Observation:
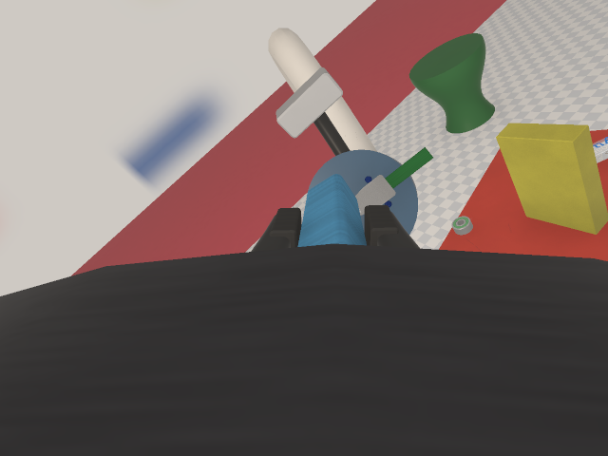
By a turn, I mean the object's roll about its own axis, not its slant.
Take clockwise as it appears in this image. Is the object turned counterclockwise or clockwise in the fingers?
Counterclockwise
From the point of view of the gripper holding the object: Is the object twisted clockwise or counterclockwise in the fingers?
Counterclockwise
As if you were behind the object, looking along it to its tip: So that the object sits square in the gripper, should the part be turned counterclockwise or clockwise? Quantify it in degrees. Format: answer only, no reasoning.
Clockwise, 31°
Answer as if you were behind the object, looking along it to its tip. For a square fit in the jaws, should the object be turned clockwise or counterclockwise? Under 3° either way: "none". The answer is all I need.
Clockwise
